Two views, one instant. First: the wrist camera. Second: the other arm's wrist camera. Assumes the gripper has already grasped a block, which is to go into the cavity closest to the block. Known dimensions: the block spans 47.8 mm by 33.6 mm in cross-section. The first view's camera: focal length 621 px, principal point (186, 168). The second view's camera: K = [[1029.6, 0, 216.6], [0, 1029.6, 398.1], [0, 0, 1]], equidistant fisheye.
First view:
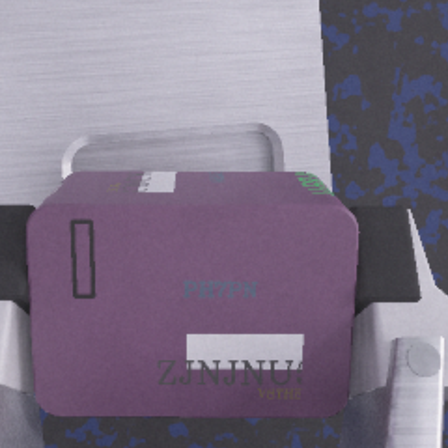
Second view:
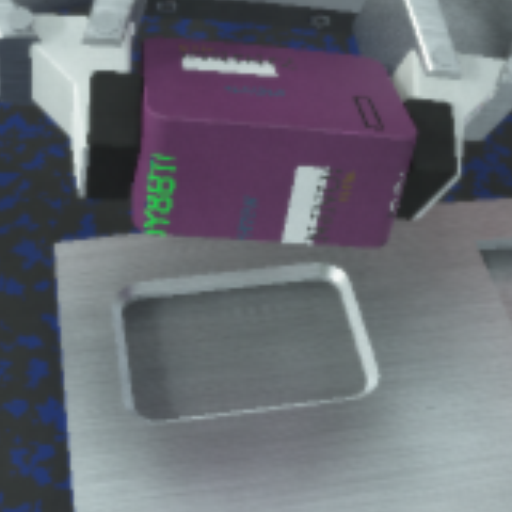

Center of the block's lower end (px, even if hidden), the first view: (191, 260)
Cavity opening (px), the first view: (179, 210)
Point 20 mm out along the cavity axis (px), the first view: (191, 220)
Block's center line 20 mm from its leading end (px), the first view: (191, 304)
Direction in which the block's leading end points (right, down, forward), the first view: [0.01, -0.20, 0.98]
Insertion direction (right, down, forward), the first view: [-0.14, -0.04, 0.99]
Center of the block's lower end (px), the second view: (255, 192)
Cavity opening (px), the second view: (242, 337)
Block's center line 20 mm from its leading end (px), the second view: (271, 101)
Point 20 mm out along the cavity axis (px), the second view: (243, 273)
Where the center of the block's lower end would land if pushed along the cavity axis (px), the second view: (251, 319)
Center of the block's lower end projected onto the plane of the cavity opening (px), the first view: (169, 231)
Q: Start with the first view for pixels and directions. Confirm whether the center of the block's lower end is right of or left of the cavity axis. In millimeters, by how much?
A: Left, 2.4 mm
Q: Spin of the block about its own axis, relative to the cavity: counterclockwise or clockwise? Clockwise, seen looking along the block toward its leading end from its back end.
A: Clockwise
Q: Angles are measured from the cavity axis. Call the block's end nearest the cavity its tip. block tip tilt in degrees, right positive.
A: 8
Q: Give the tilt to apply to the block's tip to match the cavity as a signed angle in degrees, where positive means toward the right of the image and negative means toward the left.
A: -8°
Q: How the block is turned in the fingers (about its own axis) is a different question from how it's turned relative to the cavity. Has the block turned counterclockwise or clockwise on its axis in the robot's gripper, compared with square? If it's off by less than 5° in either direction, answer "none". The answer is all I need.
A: none
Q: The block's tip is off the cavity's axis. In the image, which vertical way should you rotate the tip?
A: Down
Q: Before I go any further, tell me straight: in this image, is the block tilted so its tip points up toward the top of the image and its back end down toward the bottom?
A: Yes
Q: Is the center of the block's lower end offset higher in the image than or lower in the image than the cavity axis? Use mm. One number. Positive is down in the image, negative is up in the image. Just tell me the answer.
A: 5.1
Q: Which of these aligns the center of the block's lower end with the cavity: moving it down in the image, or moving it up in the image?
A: Up
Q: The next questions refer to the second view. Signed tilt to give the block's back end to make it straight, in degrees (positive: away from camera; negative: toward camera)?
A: -10°
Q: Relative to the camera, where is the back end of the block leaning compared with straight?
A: Away from the camera
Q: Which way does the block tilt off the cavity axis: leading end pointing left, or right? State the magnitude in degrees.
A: Left, 7°
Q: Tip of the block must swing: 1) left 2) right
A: 2
